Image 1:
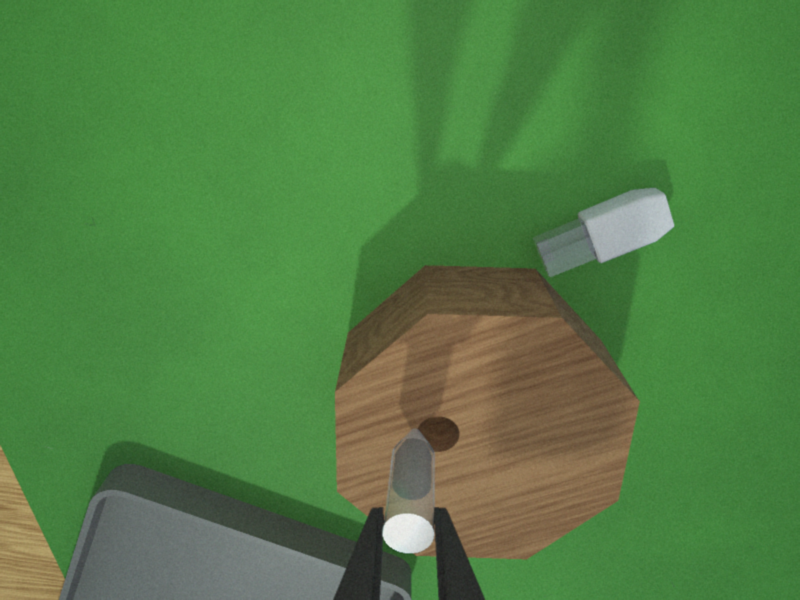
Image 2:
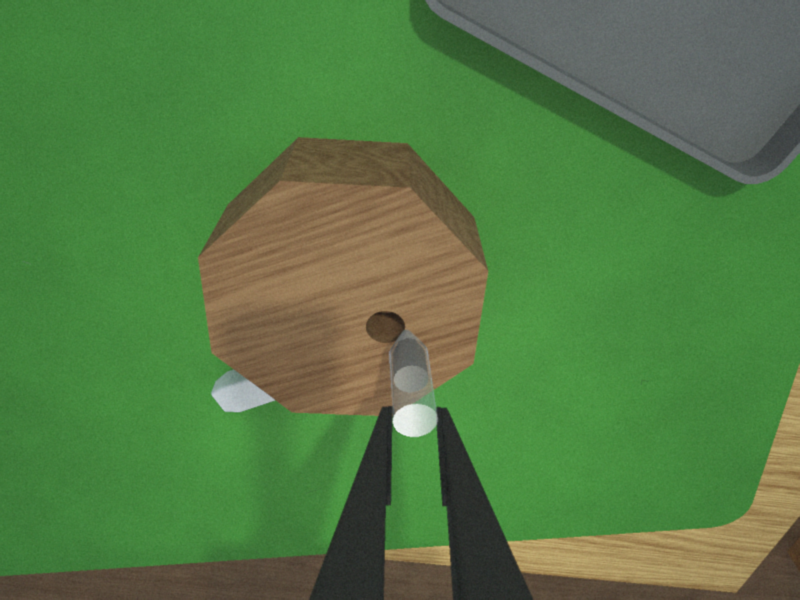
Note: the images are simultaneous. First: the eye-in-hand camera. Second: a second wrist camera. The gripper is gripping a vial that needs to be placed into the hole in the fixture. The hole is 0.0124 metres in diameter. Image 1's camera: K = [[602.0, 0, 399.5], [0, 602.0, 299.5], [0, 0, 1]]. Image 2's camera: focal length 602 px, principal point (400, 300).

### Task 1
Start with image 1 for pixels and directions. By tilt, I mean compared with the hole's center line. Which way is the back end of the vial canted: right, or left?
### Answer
It's canted left.

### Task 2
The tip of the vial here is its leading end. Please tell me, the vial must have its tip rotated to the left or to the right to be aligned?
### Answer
To the left.

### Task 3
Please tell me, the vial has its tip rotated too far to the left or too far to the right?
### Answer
Too far to the right.

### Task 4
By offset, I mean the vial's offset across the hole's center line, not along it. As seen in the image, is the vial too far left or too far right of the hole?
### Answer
Too far left

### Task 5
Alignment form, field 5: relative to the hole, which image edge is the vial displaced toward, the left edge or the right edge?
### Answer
Left edge

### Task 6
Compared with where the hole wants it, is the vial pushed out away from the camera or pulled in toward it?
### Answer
Pulled in
